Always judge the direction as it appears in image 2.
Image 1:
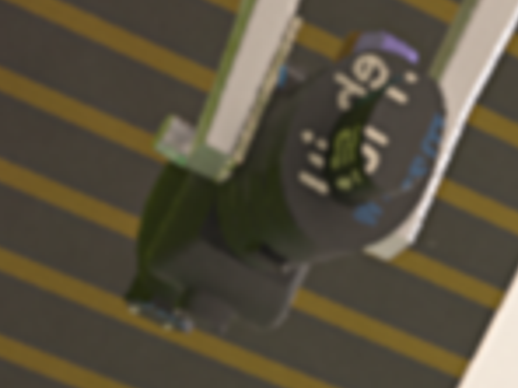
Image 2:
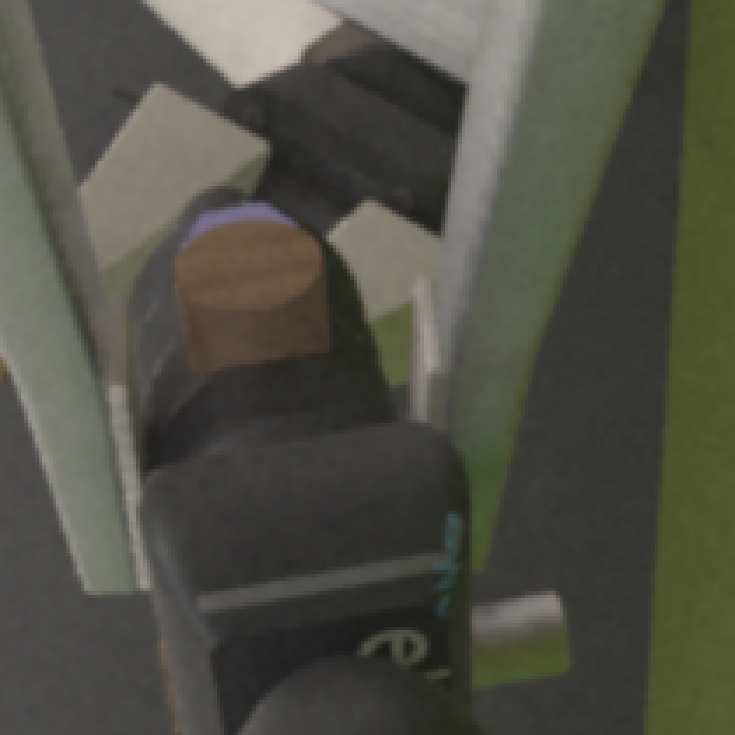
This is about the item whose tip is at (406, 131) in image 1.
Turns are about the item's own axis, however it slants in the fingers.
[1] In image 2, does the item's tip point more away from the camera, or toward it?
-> Away

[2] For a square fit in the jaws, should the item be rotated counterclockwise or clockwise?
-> Clockwise
